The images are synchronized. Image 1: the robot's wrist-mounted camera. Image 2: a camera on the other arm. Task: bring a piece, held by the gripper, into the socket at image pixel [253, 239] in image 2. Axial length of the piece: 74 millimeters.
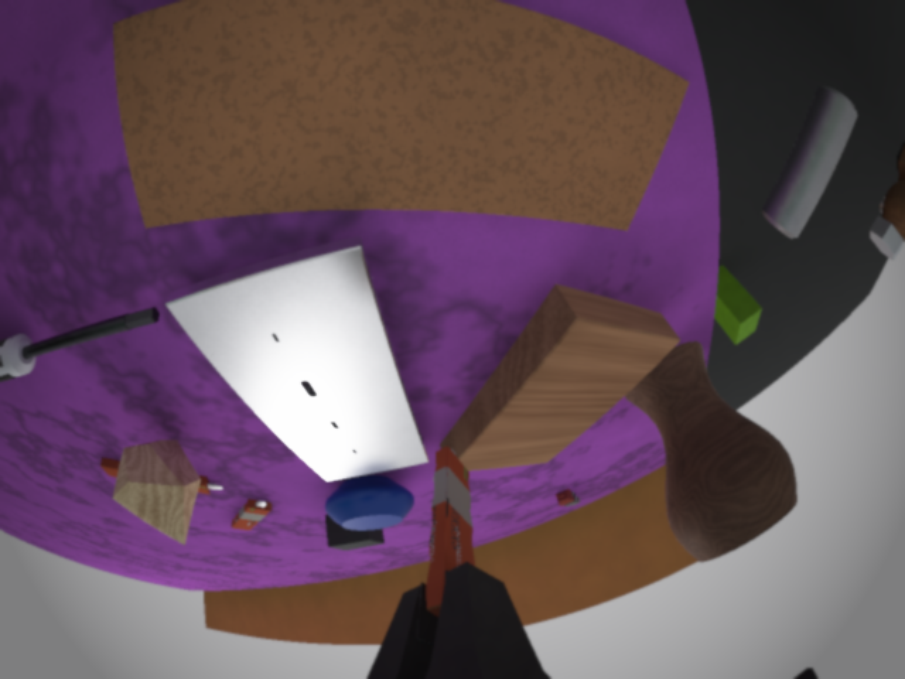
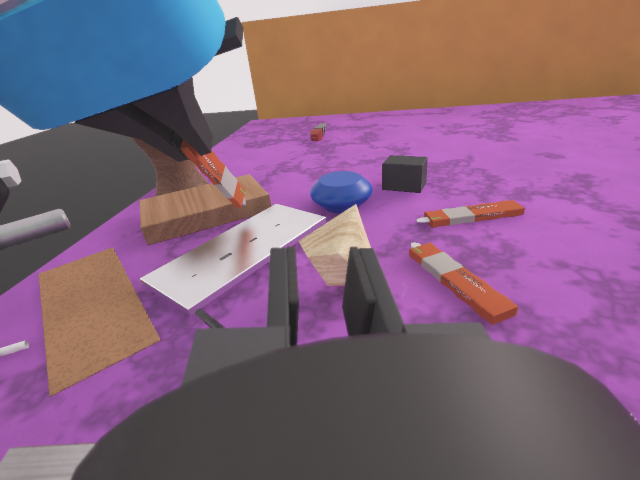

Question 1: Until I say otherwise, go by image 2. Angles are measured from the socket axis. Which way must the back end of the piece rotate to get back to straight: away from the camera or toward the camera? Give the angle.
Away from the camera, 28°
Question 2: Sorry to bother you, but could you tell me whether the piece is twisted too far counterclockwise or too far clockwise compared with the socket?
Counterclockwise
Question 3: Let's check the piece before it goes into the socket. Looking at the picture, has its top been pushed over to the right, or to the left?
Left
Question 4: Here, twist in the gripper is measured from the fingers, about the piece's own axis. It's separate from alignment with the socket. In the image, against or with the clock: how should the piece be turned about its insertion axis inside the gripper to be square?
against the clock
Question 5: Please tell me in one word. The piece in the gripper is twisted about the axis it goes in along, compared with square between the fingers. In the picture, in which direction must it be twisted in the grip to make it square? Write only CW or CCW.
CCW
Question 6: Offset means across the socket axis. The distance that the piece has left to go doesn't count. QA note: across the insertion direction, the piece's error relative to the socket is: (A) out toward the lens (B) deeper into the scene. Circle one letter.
B
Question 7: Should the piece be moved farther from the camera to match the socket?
No
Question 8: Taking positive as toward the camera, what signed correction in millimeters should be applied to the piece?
+48.1 mm
